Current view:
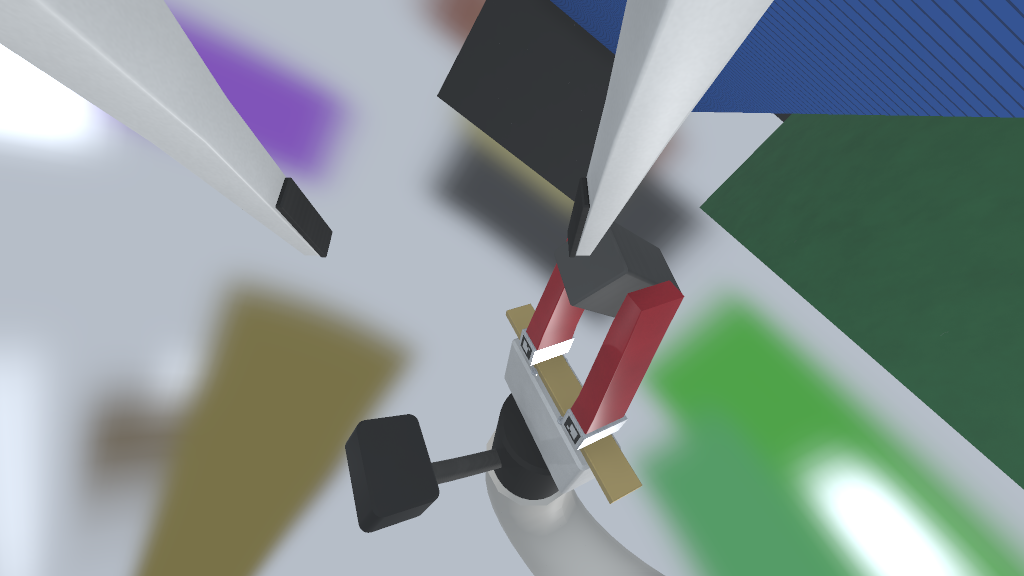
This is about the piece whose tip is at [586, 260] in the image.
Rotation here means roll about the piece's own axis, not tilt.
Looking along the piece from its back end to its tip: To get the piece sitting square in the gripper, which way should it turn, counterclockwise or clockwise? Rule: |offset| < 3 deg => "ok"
clockwise
